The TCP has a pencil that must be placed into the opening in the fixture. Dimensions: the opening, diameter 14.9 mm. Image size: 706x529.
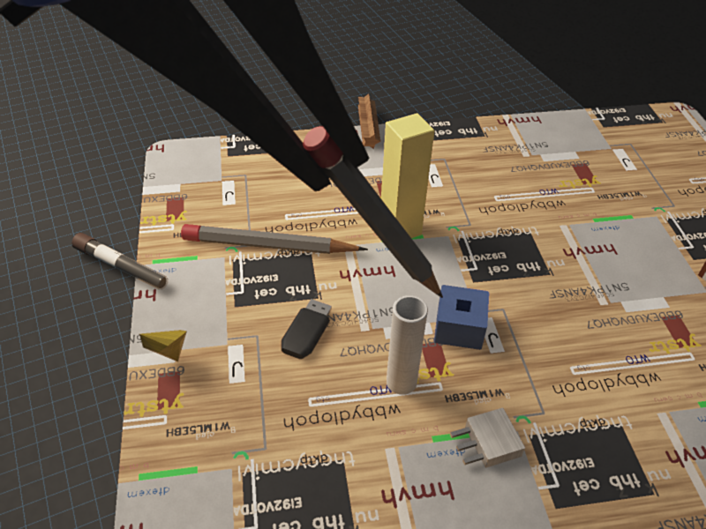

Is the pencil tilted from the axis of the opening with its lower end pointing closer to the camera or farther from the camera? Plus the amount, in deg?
farther, 15 deg
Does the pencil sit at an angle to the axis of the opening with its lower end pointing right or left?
right
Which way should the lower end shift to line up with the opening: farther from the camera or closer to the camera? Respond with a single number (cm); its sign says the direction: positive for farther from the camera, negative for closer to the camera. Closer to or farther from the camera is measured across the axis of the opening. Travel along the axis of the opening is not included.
-0.32
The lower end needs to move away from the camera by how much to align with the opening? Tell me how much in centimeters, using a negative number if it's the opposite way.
-0.32
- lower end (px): (442, 297)
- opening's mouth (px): (410, 308)
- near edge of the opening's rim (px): (408, 319)
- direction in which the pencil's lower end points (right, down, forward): [0.46, 0.50, 0.74]
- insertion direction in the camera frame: [-0.02, 0.69, 0.72]
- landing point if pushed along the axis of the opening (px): (440, 307)
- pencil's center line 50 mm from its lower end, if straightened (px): (454, 222)
